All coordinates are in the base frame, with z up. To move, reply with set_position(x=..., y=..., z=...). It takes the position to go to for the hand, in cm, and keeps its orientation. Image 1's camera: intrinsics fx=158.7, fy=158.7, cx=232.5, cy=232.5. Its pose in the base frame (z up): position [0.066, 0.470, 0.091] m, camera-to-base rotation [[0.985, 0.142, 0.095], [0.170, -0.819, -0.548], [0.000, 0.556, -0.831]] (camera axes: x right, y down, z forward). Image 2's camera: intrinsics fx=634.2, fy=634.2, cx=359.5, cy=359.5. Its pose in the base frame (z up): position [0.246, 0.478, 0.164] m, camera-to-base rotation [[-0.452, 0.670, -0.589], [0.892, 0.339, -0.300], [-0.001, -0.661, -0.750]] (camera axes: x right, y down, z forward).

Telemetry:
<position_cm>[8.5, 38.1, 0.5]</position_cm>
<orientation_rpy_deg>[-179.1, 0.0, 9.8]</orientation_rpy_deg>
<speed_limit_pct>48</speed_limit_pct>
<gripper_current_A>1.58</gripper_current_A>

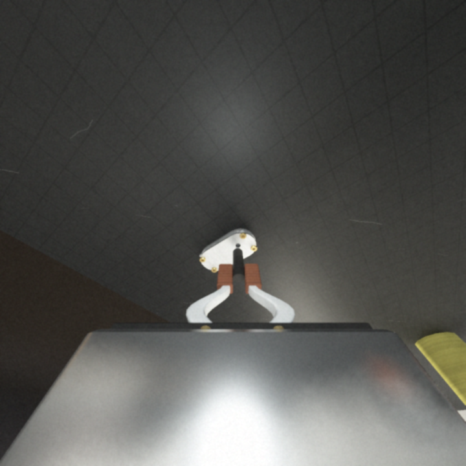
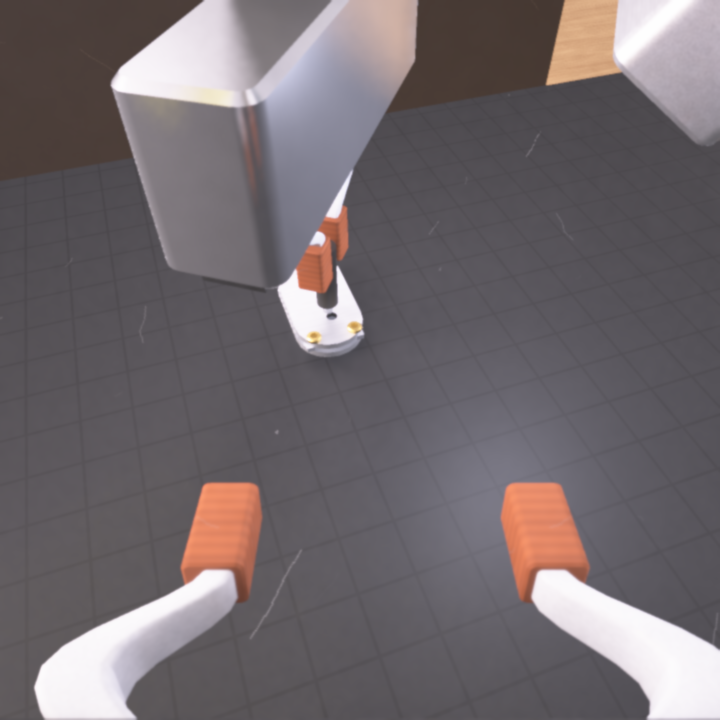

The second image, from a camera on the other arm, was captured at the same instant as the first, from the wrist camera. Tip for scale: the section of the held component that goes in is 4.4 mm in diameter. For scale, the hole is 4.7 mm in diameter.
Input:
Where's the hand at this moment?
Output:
[8.5, 38.1, 0.5]
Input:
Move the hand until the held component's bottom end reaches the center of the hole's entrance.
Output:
set_position(x=8.5, y=38.3, z=0.3)
